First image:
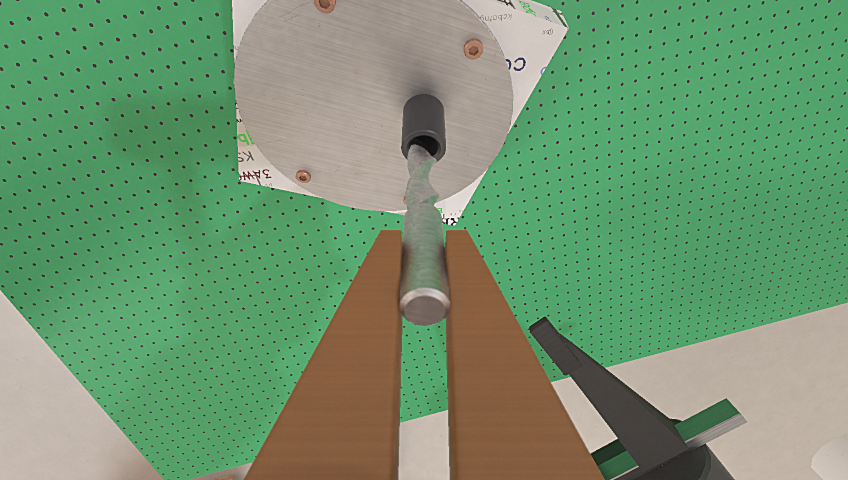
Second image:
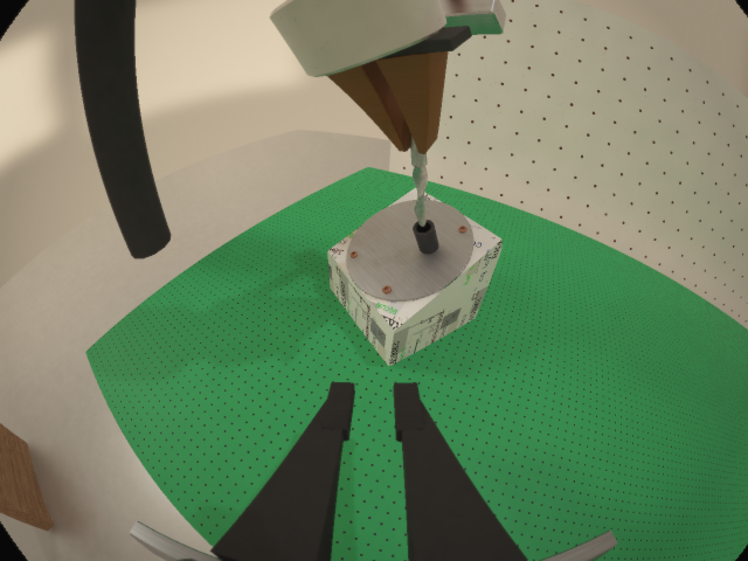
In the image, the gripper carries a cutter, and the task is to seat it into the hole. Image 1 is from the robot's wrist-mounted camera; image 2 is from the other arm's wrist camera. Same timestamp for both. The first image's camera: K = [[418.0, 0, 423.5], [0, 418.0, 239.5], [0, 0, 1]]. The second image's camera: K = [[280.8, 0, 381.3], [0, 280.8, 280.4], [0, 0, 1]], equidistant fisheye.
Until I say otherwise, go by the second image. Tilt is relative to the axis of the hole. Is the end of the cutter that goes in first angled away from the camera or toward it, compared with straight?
toward
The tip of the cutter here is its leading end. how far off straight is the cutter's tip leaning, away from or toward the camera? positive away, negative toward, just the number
-13°
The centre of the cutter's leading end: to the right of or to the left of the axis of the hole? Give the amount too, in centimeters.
Left, 0.04 cm
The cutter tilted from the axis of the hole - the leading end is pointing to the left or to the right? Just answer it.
Left
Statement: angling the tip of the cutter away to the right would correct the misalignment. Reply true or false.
true
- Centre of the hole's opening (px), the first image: (423,149)
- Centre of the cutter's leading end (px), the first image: (421,154)
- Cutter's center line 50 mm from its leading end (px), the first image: (423,228)
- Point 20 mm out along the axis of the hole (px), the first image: (423,187)
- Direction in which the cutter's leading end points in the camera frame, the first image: [-0.01, -0.56, 0.83]
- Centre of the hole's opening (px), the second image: (423,226)
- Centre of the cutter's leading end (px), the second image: (421,223)
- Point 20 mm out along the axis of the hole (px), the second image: (417,206)
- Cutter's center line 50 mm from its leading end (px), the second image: (418,157)
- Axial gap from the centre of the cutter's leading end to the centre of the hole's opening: 0.33 cm
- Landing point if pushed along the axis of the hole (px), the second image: (422,226)
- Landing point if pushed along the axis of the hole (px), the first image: (421,148)
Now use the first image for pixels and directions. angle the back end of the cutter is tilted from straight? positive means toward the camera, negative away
+18°
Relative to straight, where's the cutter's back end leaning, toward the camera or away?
It's leaning toward the camera.
